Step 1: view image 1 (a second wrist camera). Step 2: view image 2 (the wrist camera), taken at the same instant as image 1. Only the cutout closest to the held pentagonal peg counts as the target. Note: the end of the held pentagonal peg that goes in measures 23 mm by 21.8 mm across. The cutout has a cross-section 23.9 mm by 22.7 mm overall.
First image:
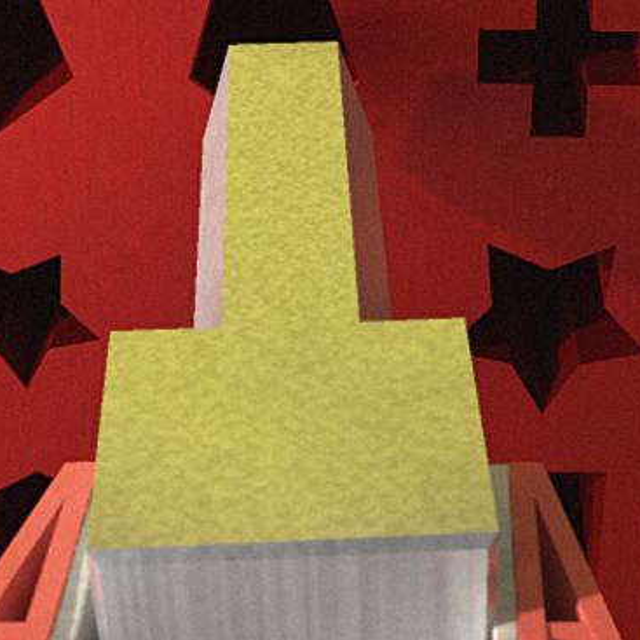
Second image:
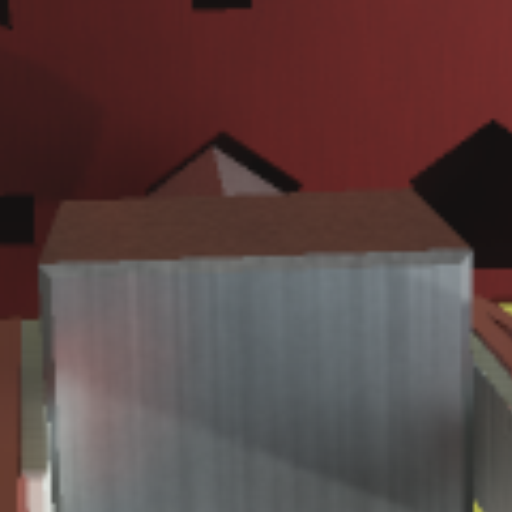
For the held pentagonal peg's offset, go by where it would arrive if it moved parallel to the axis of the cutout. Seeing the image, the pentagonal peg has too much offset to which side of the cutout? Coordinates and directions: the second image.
The left

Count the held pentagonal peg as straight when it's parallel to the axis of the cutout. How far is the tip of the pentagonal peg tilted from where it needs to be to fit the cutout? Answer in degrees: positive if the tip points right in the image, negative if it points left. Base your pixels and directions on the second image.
+5°

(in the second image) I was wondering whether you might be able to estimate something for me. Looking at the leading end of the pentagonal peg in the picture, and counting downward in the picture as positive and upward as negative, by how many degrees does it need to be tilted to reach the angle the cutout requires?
-4°

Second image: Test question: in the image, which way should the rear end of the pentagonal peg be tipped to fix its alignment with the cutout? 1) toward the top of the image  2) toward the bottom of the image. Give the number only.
2

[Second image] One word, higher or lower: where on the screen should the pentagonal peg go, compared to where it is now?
lower

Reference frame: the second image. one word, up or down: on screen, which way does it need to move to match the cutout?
down

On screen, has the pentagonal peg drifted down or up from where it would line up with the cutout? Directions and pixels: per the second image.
Up
